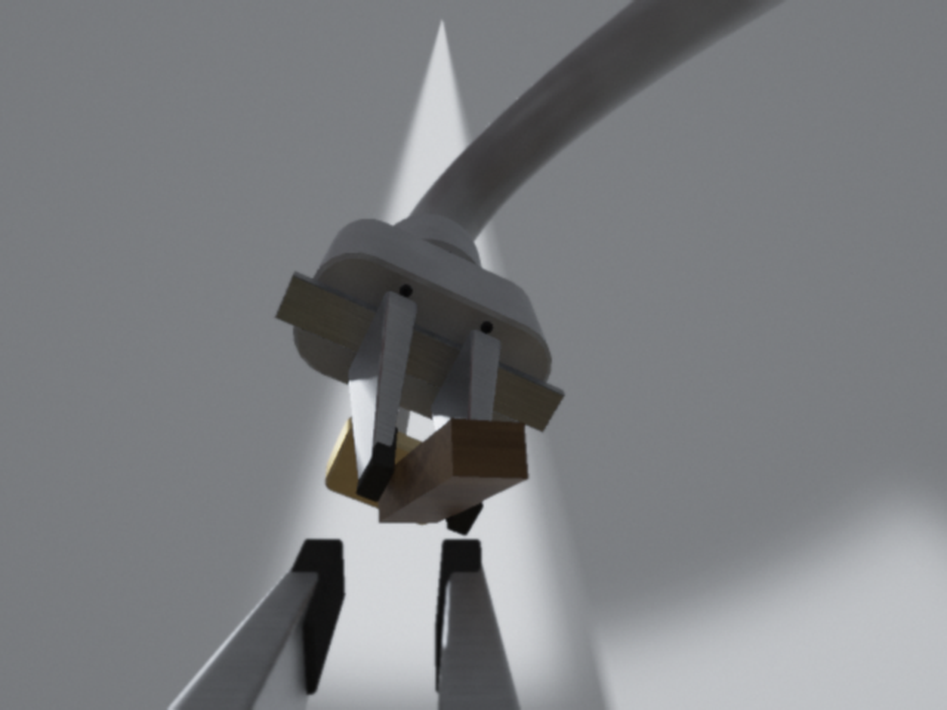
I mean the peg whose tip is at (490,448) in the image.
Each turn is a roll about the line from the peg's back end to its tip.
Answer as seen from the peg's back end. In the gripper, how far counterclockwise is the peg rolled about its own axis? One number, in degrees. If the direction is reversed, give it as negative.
-19.5

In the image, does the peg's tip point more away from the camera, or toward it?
Toward

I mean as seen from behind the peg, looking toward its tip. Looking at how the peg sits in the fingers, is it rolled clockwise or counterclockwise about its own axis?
Clockwise

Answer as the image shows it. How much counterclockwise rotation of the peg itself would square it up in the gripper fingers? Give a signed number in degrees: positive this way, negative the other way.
-19.5
